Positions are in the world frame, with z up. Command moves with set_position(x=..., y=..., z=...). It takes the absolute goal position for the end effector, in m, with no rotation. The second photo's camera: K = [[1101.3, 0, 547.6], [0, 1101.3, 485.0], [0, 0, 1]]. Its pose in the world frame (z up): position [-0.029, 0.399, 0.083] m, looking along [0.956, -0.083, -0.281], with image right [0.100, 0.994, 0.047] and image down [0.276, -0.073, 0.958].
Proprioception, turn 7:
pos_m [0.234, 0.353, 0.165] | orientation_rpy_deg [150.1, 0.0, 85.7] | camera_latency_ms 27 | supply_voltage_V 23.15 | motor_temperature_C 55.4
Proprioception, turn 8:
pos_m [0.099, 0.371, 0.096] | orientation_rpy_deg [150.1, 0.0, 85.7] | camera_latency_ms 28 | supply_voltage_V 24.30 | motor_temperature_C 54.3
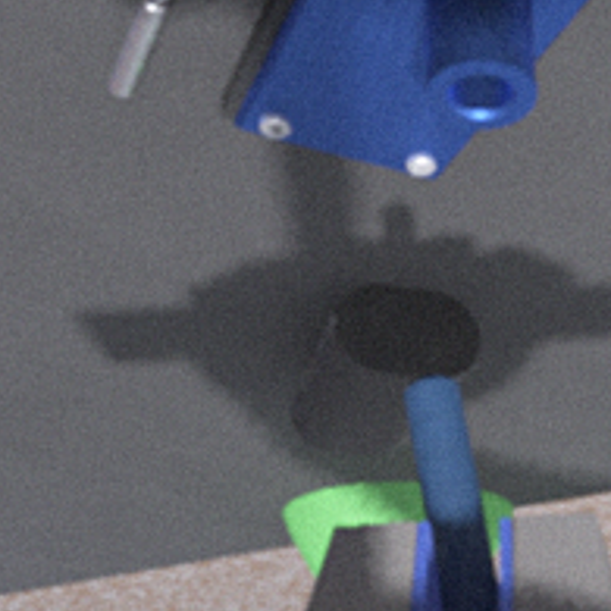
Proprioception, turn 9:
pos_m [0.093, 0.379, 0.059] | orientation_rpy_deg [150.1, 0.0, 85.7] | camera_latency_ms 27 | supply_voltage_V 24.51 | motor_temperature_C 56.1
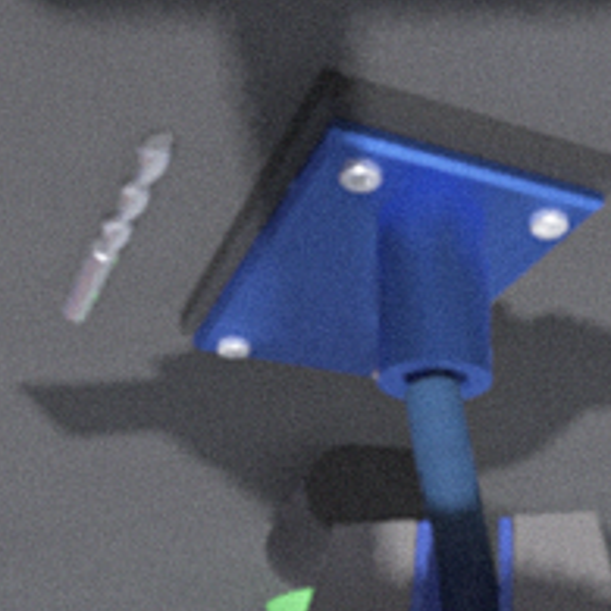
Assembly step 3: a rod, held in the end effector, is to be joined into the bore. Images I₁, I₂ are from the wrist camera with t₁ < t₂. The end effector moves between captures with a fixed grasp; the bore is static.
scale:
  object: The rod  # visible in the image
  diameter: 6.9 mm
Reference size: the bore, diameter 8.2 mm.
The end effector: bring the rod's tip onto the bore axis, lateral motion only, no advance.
set_position(x=0.098, y=0.379, z=0.059)
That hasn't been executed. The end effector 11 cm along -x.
set_position(x=-0.017, y=0.379, z=0.059)
